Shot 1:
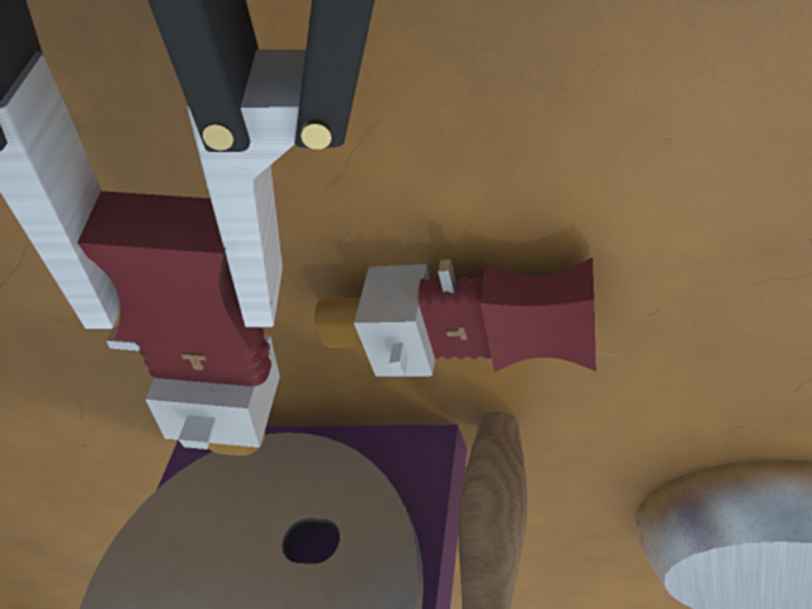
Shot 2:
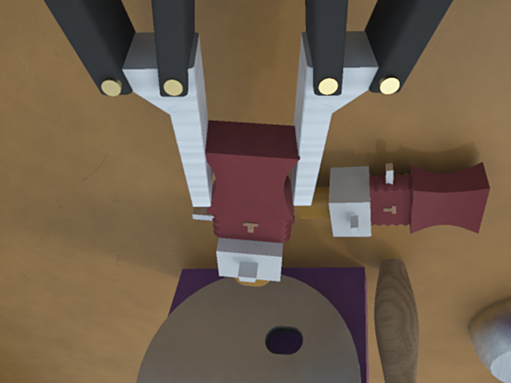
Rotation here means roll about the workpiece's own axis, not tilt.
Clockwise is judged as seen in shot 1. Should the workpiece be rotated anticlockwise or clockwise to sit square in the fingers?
anticlockwise
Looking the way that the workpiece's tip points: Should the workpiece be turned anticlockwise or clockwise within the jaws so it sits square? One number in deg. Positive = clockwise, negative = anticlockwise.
-7
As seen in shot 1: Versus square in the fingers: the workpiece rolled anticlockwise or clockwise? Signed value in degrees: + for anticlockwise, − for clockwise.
-7
